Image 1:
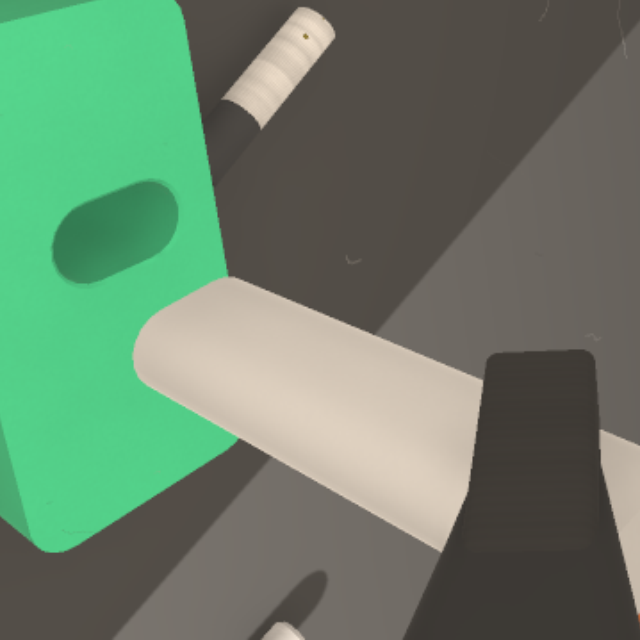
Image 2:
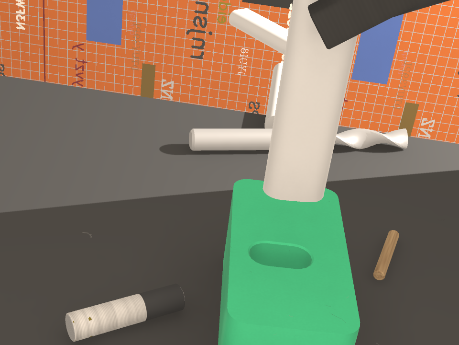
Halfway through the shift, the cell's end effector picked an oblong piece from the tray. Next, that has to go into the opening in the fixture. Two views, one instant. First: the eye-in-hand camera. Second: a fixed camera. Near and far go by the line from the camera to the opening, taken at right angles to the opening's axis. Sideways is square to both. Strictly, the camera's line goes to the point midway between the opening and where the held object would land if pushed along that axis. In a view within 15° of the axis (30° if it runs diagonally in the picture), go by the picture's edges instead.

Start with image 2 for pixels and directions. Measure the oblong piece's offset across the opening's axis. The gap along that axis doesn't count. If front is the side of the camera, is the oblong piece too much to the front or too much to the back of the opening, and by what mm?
Too much to the back, 11 mm.

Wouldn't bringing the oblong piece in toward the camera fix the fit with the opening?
Yes

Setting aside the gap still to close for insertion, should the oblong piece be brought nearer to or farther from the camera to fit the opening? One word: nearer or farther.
nearer

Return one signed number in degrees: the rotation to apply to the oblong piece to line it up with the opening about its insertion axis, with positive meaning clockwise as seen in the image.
3
